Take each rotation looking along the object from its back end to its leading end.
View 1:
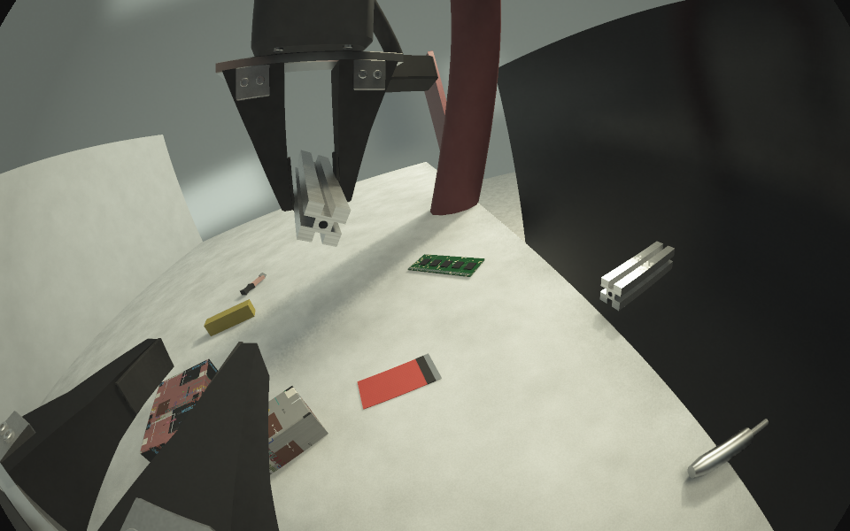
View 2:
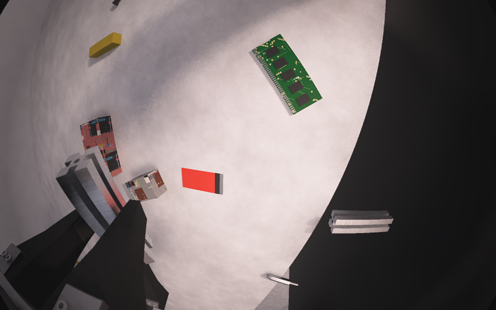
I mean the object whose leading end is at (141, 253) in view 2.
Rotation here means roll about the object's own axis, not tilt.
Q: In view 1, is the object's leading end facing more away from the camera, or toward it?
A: Toward
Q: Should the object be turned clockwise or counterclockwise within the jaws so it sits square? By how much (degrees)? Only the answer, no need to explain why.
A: Clockwise, 22.1°
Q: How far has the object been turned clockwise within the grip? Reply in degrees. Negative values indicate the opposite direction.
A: -22.1
